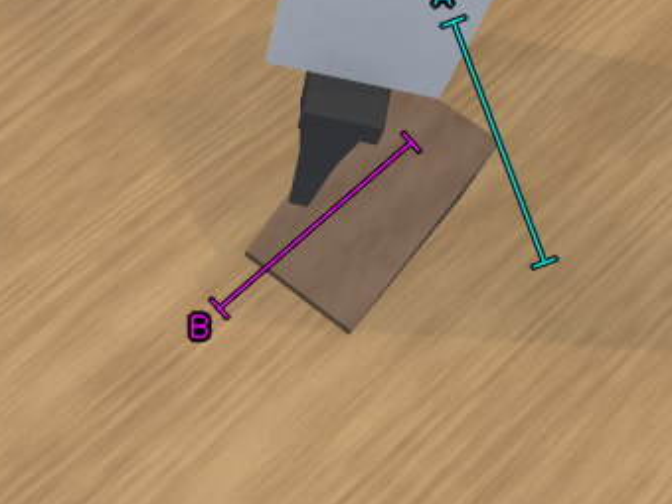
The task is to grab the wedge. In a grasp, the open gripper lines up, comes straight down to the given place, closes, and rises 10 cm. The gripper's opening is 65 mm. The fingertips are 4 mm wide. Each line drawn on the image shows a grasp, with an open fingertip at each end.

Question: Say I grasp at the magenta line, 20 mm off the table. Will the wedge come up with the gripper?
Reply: No.
